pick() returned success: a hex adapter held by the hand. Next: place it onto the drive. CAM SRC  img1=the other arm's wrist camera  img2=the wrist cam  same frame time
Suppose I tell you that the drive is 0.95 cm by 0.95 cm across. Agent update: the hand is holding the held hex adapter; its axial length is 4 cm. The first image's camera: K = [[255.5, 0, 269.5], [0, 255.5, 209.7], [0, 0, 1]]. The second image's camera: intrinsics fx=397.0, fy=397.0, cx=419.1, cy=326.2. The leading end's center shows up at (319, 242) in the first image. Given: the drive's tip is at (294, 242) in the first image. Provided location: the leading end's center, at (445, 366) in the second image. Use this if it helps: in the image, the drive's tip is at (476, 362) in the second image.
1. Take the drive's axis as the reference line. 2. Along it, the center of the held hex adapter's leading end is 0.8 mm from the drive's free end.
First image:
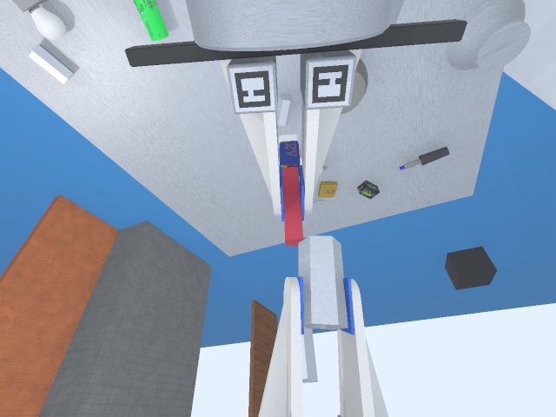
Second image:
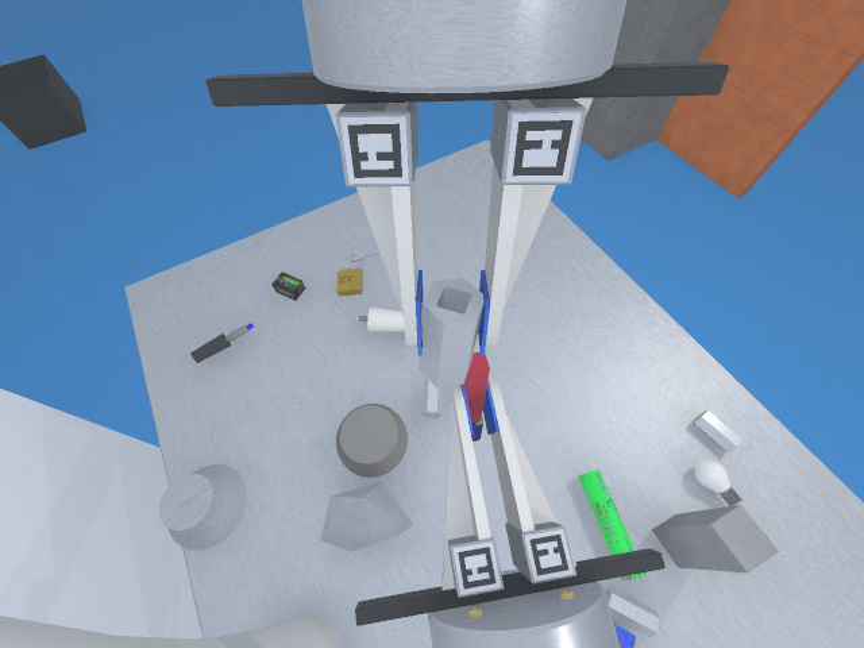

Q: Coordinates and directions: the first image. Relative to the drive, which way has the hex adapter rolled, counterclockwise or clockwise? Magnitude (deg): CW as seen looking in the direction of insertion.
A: Clockwise, 29°

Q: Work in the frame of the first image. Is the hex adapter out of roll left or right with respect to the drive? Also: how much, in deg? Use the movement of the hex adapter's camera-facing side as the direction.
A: Right, 29°

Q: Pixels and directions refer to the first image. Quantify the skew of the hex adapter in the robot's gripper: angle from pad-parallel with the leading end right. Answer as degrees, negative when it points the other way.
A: 4

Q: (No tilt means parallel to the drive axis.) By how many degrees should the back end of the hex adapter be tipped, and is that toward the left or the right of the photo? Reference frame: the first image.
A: 4°, toward the right.

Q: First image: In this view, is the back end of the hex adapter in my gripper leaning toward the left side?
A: Yes
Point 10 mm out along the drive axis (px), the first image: (295, 261)
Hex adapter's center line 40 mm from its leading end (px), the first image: (322, 326)
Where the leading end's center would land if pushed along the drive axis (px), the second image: (444, 367)
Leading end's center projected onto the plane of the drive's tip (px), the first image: (319, 241)
